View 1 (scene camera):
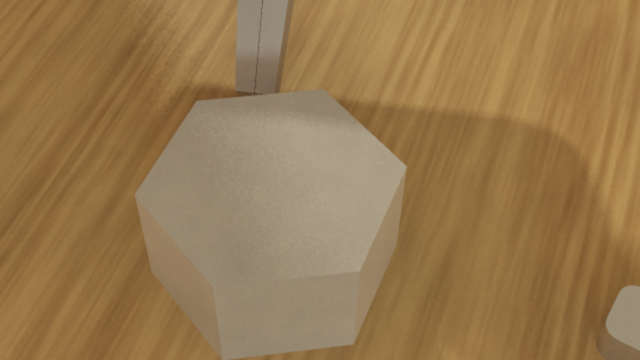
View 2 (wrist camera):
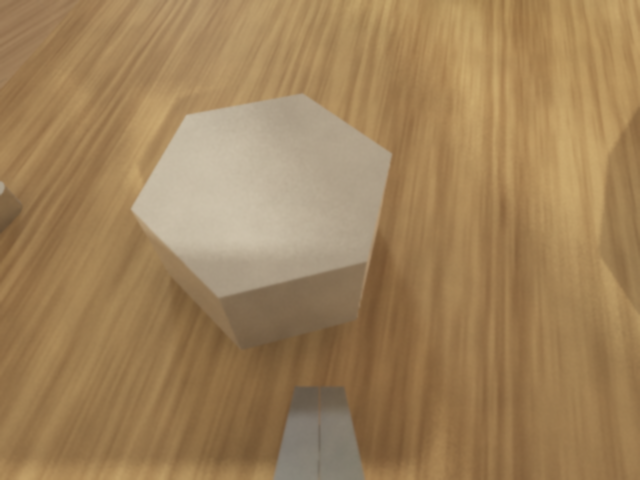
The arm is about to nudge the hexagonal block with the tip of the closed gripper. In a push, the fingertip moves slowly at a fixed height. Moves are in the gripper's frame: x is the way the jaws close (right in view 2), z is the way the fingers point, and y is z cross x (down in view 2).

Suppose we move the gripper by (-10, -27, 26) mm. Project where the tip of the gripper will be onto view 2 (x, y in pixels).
(289, 285)

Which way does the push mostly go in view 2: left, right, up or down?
up

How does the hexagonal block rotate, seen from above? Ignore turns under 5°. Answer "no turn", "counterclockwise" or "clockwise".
no turn
